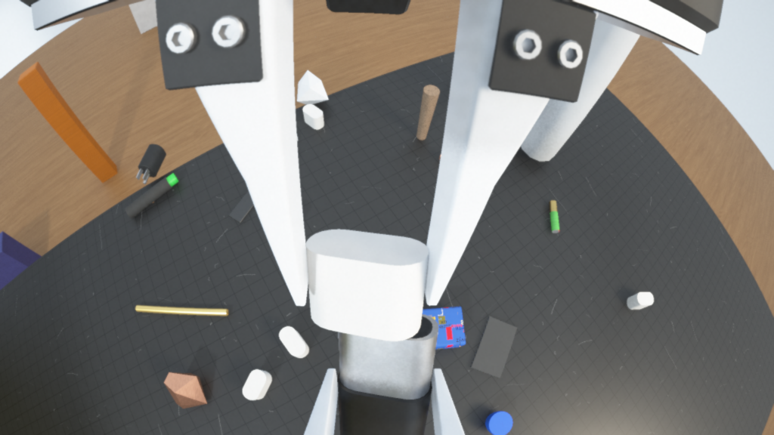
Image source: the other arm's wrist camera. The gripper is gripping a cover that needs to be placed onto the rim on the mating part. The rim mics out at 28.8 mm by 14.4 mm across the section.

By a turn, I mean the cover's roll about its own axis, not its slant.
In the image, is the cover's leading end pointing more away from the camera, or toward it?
Away
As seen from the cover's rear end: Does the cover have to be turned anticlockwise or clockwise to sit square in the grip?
Anticlockwise
